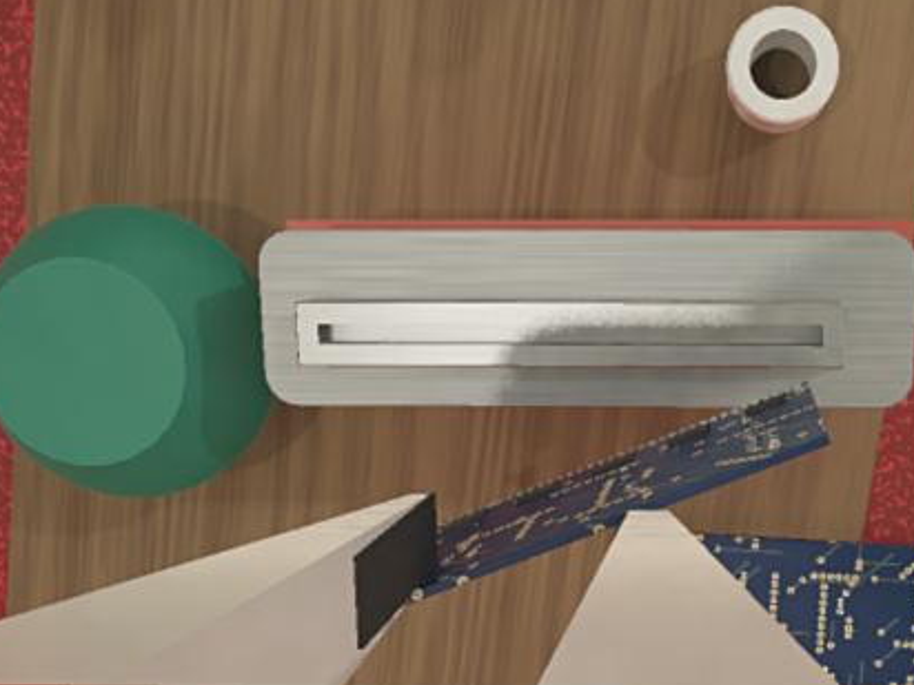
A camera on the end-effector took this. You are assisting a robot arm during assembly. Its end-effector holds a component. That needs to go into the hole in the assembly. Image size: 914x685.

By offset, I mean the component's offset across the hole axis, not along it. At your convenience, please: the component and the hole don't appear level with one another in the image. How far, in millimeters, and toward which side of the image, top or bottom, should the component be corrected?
Toward the top, 25.2 mm
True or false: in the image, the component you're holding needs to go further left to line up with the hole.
True
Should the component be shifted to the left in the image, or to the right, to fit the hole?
It should be shifted to the left.
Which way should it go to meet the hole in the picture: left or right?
Left
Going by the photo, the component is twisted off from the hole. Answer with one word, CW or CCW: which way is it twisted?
CCW
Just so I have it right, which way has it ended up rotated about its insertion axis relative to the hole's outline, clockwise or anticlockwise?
Anticlockwise
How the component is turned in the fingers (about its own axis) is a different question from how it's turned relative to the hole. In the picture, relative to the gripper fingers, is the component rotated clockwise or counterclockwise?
It's rotated counterclockwise.
